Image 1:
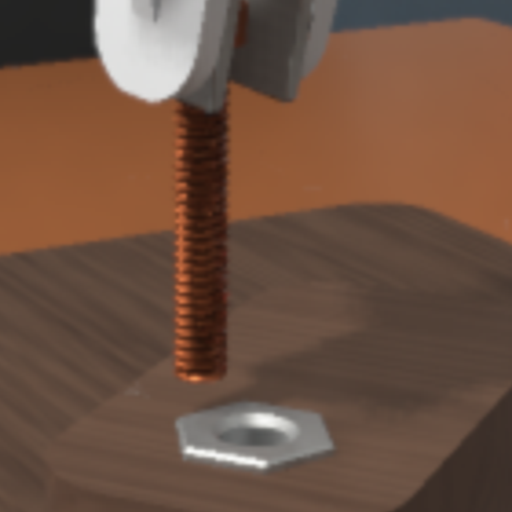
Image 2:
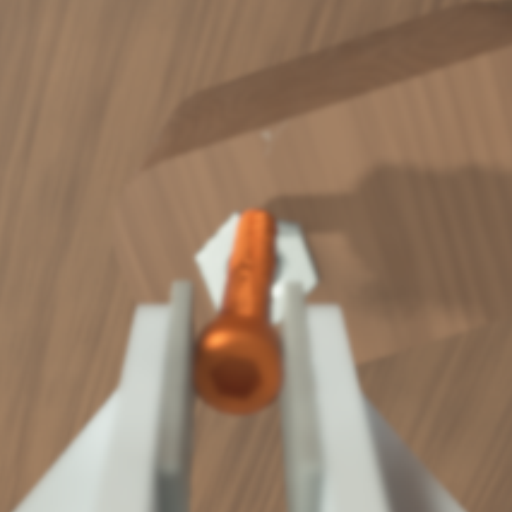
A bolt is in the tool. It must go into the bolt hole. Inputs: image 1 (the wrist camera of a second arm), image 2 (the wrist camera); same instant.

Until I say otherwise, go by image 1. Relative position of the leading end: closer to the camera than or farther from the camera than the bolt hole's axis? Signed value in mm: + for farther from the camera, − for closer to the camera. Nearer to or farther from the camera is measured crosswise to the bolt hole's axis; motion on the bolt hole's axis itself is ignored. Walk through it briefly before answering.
Image 1: leading end at [200, 374], bolt hole at [254, 430]
Image 2: leading end at [257, 228], bolt hole at [257, 271]
Let g be the gap along the axis, d the offset away from image 1's camera, and s the offset to the right in image 1
s ≈ -5.8 mm
In image 1 it looks 5.9 mm out along the axis: 0.93 g + 0.37 d = 5.9
In image 2 it looks -5.8 mm out along the axis: 0.39 g - 0.7 d + 0.6 s = -5.8
Solving: g = 4.1 mm, d = 5.6 mm
So: 5.6
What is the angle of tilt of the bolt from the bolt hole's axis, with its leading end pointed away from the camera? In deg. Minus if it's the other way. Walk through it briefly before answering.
If it were straight, the bolt would be seen about 70° from end-on
It's seen about 70° from end-on
Its back end leans 70 - 70 = 0°
So: 0
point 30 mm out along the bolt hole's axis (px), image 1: [258, 155]
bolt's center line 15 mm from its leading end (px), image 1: [201, 241]
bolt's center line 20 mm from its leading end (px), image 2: [249, 287]
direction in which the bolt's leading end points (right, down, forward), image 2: [0.07, -0.25, 0.96]
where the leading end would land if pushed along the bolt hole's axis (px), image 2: [258, 218]
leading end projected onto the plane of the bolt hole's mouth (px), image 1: [200, 410]
